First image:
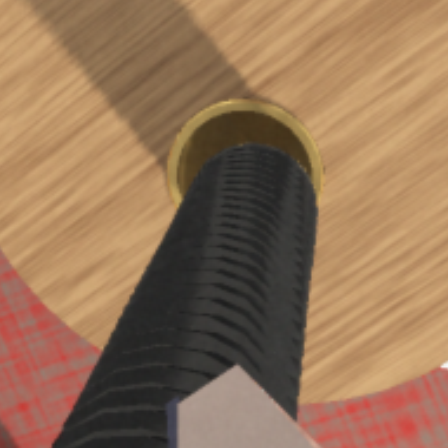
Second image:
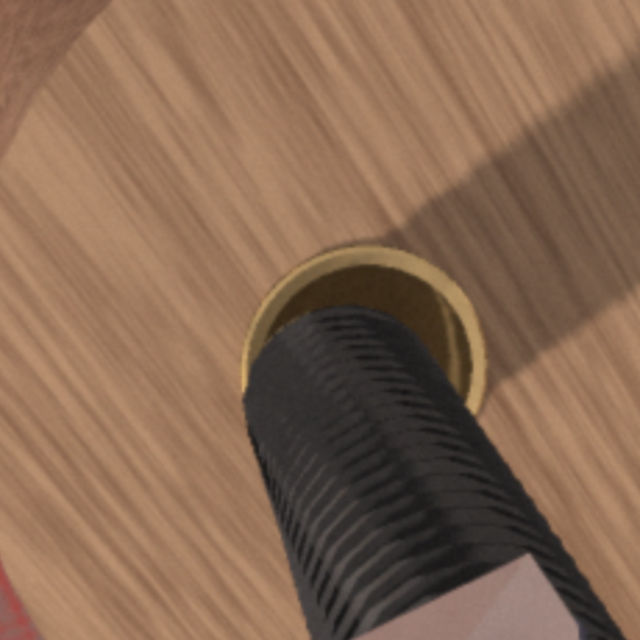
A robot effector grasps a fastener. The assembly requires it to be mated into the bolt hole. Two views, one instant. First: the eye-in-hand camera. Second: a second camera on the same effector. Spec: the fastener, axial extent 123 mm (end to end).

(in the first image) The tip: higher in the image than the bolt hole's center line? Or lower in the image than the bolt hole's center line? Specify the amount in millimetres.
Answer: 3.0 mm lower

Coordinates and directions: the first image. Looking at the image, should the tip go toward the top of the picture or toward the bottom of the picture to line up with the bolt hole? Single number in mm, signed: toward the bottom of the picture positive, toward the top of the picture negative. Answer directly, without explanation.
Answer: -3.0

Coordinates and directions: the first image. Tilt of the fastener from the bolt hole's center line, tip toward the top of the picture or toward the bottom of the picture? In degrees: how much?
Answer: 2° up
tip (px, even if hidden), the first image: (254,201)
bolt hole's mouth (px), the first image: (243,177)
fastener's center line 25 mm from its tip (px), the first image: (237,257)
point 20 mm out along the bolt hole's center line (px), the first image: (230,210)
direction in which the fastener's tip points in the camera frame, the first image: [0.22, -0.19, 0.96]
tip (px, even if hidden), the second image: (342,402)
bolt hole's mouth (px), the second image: (367,373)
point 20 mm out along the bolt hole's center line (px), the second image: (409,435)
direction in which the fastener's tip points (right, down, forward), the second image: [-0.24, -0.44, 0.87]
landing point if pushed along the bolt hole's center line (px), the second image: (336,391)
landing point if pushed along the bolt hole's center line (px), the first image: (256,195)

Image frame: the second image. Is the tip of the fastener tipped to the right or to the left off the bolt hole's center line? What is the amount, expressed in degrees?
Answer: 2° right
